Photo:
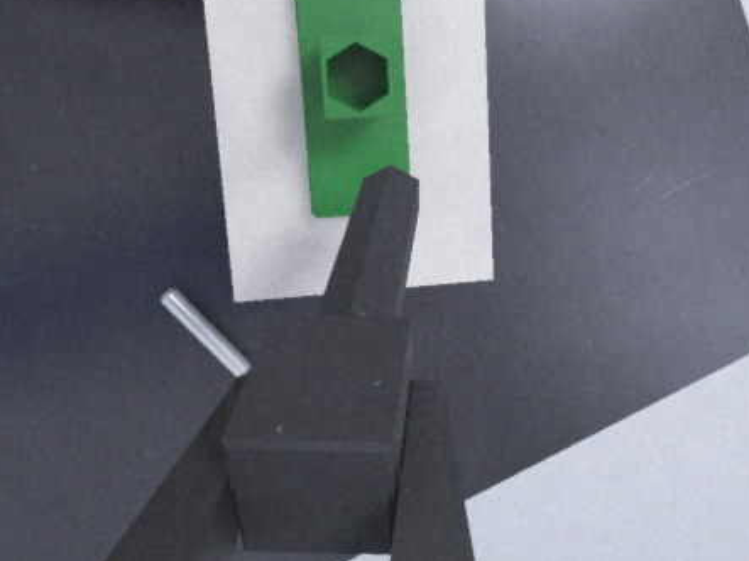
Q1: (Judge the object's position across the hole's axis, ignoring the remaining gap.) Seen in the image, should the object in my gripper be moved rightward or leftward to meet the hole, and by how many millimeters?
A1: Leftward, 8.7 mm

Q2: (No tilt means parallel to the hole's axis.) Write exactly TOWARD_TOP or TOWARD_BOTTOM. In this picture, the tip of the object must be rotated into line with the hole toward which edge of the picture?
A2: TOWARD_BOTTOM

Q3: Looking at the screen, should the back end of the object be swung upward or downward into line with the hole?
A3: upward

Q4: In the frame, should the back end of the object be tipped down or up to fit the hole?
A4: up

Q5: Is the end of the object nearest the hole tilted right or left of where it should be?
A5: right

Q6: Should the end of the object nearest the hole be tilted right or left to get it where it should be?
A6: left

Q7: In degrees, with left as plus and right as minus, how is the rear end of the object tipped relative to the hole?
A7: +10°

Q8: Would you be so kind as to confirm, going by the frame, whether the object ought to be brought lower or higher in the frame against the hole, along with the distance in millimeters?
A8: Higher, 32.8 mm
